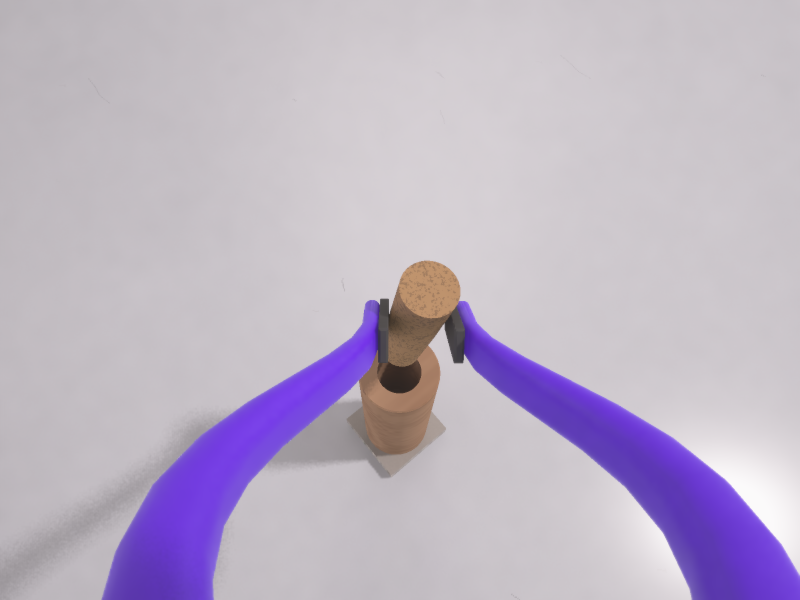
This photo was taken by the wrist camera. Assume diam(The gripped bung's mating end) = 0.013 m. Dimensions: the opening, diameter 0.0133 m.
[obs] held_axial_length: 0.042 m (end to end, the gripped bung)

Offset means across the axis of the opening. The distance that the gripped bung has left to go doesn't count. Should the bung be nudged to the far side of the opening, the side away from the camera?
No
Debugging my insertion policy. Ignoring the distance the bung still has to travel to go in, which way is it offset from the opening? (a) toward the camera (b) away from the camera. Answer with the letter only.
b
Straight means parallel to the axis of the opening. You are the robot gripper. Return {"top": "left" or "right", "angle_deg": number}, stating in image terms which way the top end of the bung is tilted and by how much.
{"top": "right", "angle_deg": 8}
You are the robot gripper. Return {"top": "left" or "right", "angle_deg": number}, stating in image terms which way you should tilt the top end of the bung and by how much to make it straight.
{"top": "left", "angle_deg": 8}
